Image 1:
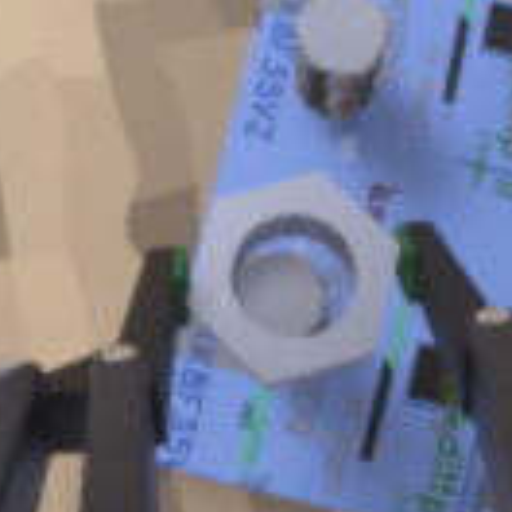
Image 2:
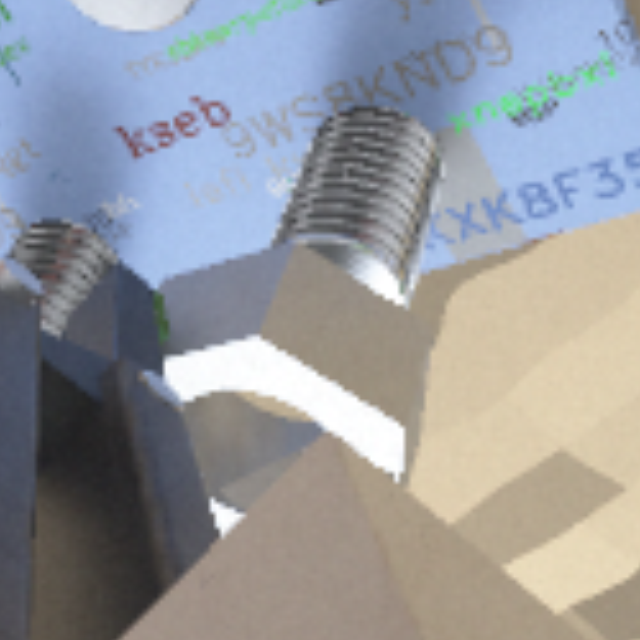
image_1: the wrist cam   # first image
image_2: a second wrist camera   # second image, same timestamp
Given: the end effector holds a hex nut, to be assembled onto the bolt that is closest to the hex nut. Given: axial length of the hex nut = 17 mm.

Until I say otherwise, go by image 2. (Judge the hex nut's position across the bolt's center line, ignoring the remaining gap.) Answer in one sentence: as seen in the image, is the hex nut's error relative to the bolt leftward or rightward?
Its error is leftward.
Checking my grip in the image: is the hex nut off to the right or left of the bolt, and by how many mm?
Left, 2 mm
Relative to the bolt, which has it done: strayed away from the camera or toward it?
toward
